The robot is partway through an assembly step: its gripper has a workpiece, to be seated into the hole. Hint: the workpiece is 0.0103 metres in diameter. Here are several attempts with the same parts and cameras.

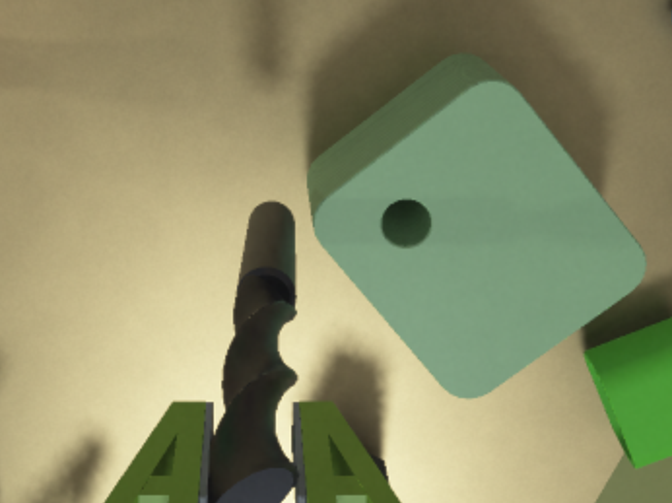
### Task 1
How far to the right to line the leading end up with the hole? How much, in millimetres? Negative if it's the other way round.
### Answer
29.3
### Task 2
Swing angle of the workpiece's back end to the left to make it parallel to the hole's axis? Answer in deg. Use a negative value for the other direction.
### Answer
-0.1
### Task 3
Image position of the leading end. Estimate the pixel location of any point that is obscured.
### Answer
(271, 222)
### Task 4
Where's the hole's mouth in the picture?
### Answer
(406, 223)
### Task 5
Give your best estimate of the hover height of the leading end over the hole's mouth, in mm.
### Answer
1.0 mm

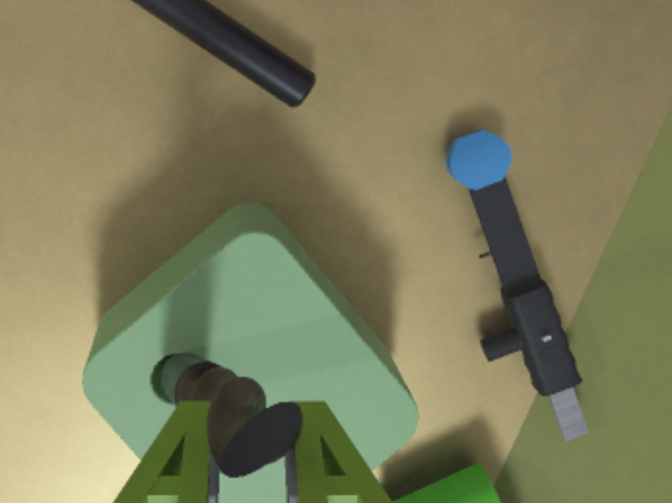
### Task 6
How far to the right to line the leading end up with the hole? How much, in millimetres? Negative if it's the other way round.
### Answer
-1.7
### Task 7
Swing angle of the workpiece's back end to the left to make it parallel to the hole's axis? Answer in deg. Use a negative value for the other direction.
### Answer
3.9
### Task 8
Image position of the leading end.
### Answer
(184, 376)
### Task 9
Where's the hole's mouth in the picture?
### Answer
(176, 379)
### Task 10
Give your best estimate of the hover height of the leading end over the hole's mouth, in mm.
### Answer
3.2 mm

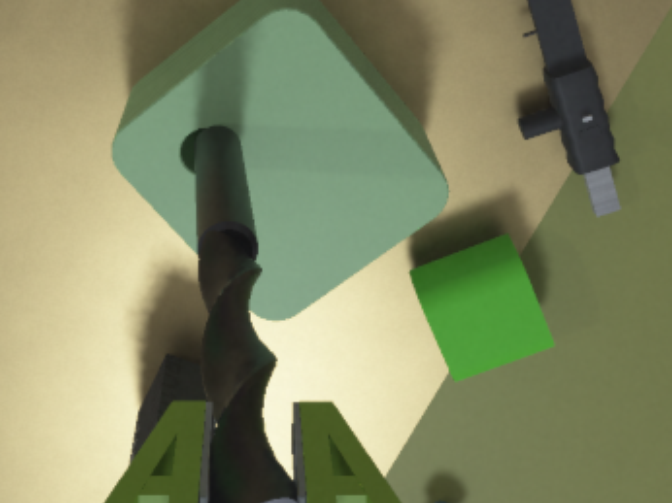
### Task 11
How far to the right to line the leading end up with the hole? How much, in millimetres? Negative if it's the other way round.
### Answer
-2.4
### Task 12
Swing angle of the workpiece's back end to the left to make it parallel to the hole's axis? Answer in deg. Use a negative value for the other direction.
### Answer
3.6
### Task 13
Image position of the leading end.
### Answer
(217, 146)
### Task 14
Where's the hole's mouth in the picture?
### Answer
(205, 152)
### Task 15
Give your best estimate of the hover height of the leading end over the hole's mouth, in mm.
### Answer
0.5 mm

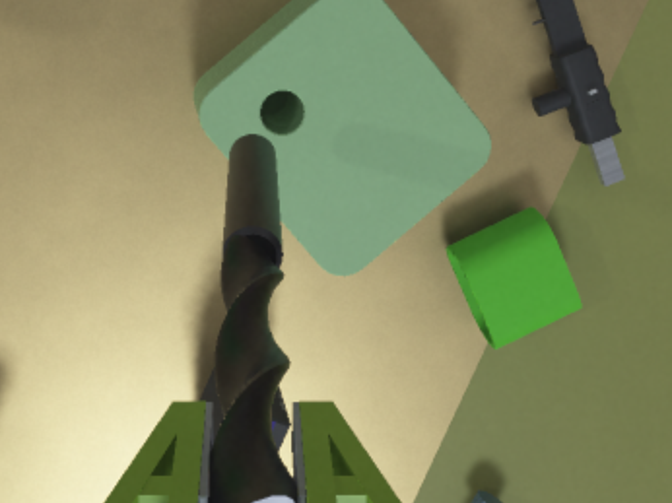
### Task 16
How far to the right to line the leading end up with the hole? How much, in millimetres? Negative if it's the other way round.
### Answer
10.7
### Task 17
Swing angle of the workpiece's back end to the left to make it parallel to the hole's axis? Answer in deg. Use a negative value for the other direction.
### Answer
-6.3
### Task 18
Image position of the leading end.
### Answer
(252, 154)
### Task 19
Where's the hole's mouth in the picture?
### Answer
(282, 112)
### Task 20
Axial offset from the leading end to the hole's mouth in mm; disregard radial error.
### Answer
Can't tell exactly when looking along the axis: about 23 to 48 mm. A side view would help.

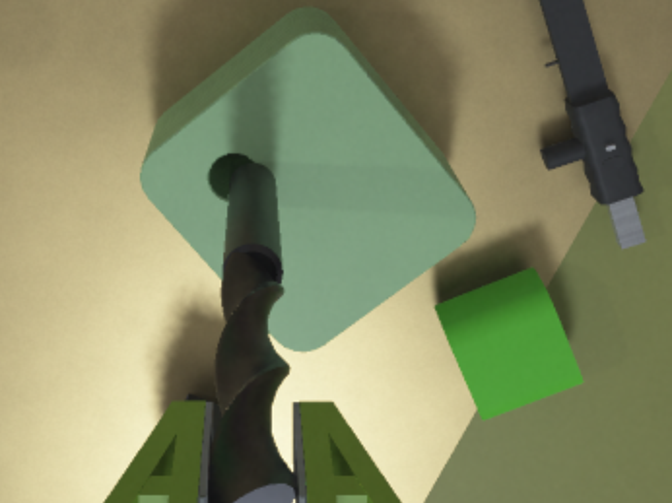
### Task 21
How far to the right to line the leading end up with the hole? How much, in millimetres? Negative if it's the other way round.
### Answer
-4.2
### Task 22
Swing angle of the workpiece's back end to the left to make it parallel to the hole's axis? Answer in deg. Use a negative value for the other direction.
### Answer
-0.1
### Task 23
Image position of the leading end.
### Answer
(252, 184)
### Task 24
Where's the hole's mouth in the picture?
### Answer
(233, 177)
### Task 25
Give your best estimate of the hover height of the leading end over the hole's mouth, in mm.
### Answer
0.4 mm

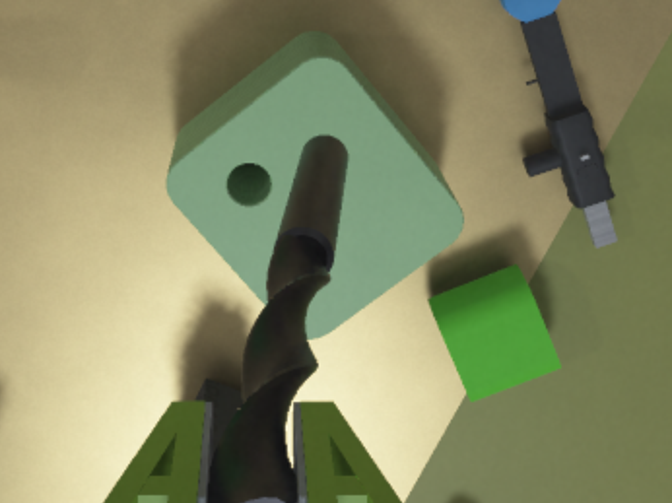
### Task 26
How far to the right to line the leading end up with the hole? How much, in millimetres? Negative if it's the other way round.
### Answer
-18.3
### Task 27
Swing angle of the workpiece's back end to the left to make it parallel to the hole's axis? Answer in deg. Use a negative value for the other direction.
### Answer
-8.2
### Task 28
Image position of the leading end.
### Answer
(325, 155)
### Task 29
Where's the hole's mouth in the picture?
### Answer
(249, 184)
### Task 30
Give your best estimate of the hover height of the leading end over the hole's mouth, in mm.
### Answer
26.8 mm
